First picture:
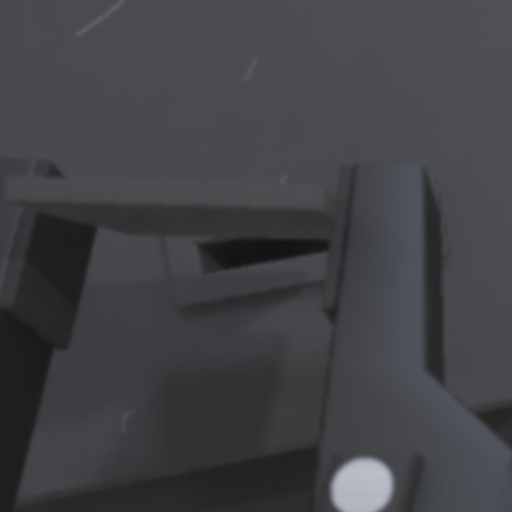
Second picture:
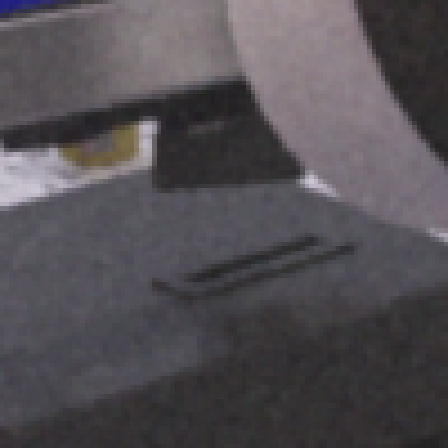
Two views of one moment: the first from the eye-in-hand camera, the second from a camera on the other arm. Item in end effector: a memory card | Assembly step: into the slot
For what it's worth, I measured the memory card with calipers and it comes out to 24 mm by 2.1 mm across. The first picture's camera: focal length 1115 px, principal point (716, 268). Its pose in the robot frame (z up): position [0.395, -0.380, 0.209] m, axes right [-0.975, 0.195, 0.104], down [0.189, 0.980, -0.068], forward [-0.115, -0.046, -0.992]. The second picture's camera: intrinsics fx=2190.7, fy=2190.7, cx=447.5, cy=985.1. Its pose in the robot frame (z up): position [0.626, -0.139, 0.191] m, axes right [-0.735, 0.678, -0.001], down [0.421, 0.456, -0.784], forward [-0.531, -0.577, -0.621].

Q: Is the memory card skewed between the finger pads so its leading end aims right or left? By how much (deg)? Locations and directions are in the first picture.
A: 7 deg left
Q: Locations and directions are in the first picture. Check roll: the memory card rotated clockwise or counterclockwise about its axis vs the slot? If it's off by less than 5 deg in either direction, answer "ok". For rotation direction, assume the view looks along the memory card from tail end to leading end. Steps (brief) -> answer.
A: Across its leading end, its midline runs from (250, 238) to (250, 218)
Matched to the slot, that would run from (252, 237) to (248, 218)
So it's rolled about 12° clockwise
Answer: clockwise
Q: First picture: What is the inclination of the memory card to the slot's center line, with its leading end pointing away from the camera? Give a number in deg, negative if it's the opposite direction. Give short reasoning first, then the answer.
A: If it were straight, the memory card would be seen about 18° from end-on
It's seen about 12° from end-on
Its tail end leans 18 - 12 = 6° toward the camera, so its leading end points away from the camera
Answer: 6
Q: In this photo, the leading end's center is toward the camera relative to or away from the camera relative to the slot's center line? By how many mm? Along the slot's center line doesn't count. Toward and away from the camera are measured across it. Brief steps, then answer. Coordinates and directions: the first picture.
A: The first picture: leading end at (250, 228), slot at (308, 239)
The second picture: leading end at (230, 184), slot at (254, 258)
Let g be the gap along the axis, d the offset away from the first picture's camera, and s the offset downward in the first picture
s ≈ 0.9 mm
In the first picture it looks 5.9 mm out along the axis: 0.26 g + 0.97 d - 0.01 s = 5.9
In the second picture it looks 10.4 mm out along the axis: 0.94 g - 0.04 d - 0.34 s = 10.4
Solving: g = 11.5 mm, d = 3.0 mm
Answer: 3.0 mm away
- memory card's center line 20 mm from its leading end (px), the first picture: (204, 209)
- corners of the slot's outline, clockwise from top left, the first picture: (196, 245), (412, 206), (417, 234), (201, 274)
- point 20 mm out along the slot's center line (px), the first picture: (256, 221)
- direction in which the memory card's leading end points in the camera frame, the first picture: [-0.20, 0.05, 0.98]
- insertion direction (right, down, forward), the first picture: [-0.10, 0.07, 0.99]
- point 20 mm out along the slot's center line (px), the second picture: (247, 121)
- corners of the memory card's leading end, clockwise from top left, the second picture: (153, 188), (299, 176), (306, 180), (159, 192)
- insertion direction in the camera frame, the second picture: [0.00, 0.78, 0.62]
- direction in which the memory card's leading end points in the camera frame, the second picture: [-0.09, 0.80, 0.59]
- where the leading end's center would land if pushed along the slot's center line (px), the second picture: (235, 262)
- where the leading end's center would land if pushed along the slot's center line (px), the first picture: (280, 238)
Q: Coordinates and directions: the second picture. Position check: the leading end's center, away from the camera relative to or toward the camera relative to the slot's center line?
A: toward
